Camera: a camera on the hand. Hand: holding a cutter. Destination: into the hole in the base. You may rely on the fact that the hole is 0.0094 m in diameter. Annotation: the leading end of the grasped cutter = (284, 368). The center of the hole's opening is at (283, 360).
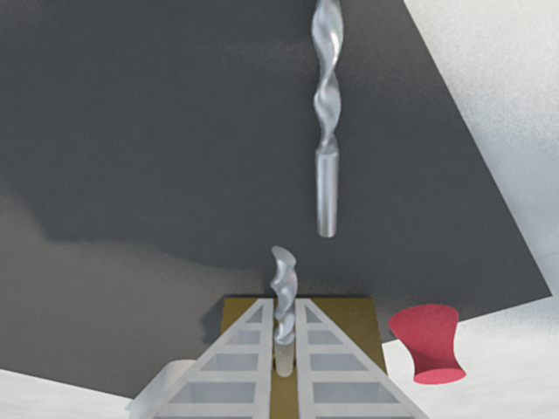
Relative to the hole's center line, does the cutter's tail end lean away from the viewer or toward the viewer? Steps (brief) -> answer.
If it were straight, the cutter would be seen about 18° from end-on
It's seen about 16° from end-on
Its tail end leans 18 - 16 = 2° toward the viewer, so its leading end points away from the viewer
Final answer: toward
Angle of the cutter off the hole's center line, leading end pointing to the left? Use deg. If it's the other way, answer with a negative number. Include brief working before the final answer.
Leading end at (284, 368)
50 mm back along its center line: (284, 318)
If it were straight, that would be at (284, 314)
The difference has a component of 0.5 px to the left
At about 3.22 px/mm, that's 0.5 / 3.22 = 0.2 mm
Its tail end leans asin(0.2 / 50) = 0° that way
Final answer: 0
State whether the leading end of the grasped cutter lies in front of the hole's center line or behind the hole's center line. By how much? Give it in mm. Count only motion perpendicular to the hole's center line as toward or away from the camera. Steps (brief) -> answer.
Leading end at (284, 368), hole at (283, 360)
Gap along the axis ≈ 2.4 mm
Pushed straight in, it lands at (284, 370)
Its miss has a component of 9.6 px toward the viewer
Scale that way ≈ 2.4 px/mm
Offset = 9.6 / 2.4 = 4.0 mm
Final answer: in front, 4.0 mm
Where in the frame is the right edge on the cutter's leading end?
(291, 368)
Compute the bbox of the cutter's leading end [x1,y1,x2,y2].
[277, 361, 291, 375]
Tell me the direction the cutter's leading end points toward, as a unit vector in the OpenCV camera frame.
[0.00, 0.65, 0.76]
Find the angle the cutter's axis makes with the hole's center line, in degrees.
2°
